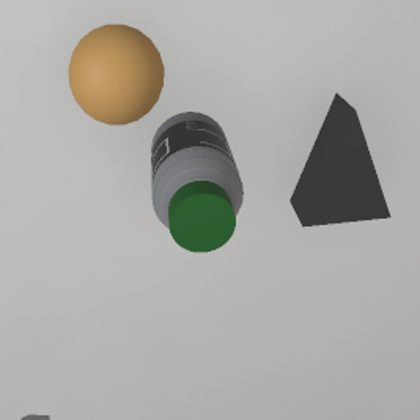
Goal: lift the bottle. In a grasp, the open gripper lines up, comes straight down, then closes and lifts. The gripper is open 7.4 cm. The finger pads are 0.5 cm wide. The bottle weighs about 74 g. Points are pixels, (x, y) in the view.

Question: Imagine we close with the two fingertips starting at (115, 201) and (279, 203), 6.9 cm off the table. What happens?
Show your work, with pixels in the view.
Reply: Way in: clear.
The fingers overlap it by 2.0 cm from their tips.
Width at the pads: 3.3 cm
Once gripped, the pads press on it about 30° from head-on.
Weight: about 74 g
Center of mass: (194, 177), 0.0 cm horizontally from the middle of where it's gripped
The pads can hold that.
Answer: It's held firmly, and lifts cleanly.
